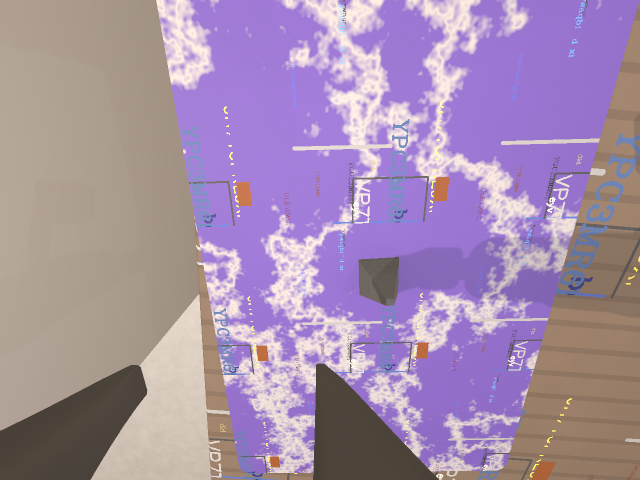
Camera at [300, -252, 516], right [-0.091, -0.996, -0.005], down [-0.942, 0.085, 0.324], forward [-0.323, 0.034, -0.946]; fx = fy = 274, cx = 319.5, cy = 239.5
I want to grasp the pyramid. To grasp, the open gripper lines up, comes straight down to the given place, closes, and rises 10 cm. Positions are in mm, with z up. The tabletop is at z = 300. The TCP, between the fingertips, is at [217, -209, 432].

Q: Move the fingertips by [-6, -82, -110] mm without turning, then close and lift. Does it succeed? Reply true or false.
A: false

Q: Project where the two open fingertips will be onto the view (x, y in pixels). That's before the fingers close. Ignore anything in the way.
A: [337, 262] and [426, 262]
